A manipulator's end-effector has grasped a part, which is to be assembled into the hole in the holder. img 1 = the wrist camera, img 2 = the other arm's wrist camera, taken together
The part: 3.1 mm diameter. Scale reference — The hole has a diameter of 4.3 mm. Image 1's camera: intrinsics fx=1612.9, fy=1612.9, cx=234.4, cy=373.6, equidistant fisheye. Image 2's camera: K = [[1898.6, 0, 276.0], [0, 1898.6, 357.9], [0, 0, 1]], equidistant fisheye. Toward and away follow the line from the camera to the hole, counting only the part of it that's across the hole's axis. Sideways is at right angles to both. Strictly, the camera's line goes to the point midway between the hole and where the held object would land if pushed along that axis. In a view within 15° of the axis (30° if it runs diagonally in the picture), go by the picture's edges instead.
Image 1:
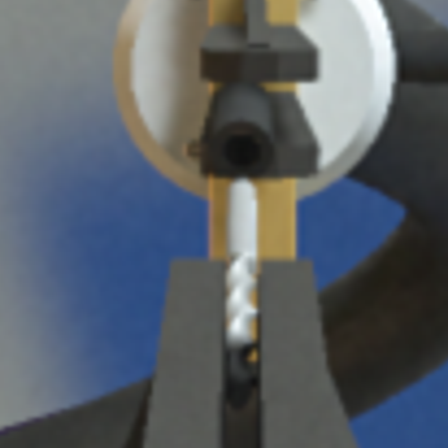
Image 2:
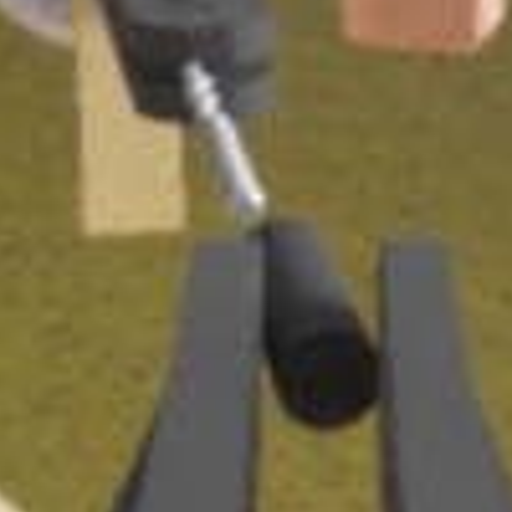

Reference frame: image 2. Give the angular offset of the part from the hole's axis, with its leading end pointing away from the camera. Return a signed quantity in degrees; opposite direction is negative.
0
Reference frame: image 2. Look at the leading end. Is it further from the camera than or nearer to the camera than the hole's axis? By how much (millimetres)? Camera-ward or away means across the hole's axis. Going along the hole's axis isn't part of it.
0 mm
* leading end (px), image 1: [241, 192]
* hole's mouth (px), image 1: [241, 151]
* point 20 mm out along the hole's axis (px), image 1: [241, 199]
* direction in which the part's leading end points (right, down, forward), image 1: [0.00, -0.39, 0.92]
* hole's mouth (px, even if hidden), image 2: [280, 262]
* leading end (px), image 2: [245, 208]
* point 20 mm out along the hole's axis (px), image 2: [249, 186]
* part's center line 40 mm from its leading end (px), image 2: [199, 89]
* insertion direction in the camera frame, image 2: [0.14, 0.40, -0.91]
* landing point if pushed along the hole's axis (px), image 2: [266, 262]
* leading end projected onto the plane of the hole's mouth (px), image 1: [241, 160]
